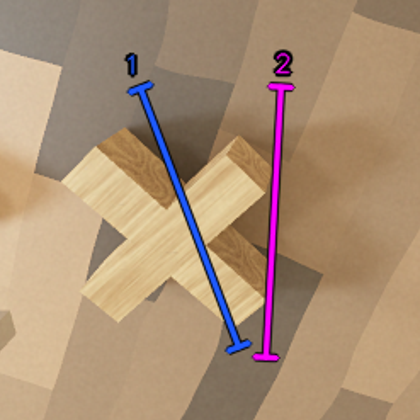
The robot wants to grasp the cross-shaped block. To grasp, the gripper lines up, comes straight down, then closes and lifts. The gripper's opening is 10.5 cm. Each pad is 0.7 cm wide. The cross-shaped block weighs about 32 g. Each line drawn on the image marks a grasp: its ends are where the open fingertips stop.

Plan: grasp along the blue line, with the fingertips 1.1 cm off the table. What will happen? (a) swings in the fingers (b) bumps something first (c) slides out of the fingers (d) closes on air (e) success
e
